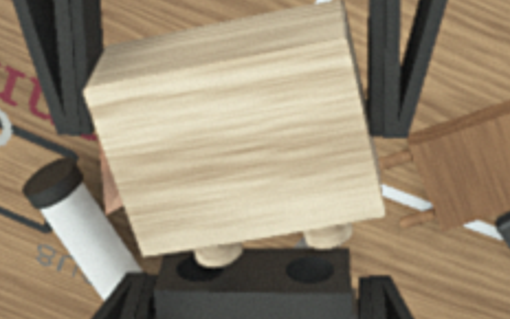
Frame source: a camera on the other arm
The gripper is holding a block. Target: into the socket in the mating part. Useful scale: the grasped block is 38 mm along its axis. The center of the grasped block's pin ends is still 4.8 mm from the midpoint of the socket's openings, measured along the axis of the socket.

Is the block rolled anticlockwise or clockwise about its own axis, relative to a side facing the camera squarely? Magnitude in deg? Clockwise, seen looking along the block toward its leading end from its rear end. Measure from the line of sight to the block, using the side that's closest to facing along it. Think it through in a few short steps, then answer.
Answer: Across its leading end, its midline runs from (198,257) to (352,232)
Square to the camera, that would run from (198,266) to (350,223)
So it's rolled about 12° clockwise
Answer: Clockwise, 12 degrees
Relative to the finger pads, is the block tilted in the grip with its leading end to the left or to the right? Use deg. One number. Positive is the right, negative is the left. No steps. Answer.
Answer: 12
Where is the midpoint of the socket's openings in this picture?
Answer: (254,269)
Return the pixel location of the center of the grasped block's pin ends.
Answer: (274,245)
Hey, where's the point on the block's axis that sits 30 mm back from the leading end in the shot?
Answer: (229,87)
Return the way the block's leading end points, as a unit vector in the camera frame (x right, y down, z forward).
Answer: [0.21, 0.91, 0.36]
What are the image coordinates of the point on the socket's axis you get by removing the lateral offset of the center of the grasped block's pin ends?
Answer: (253,245)
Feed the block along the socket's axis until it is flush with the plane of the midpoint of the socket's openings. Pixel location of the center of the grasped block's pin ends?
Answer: (275,269)
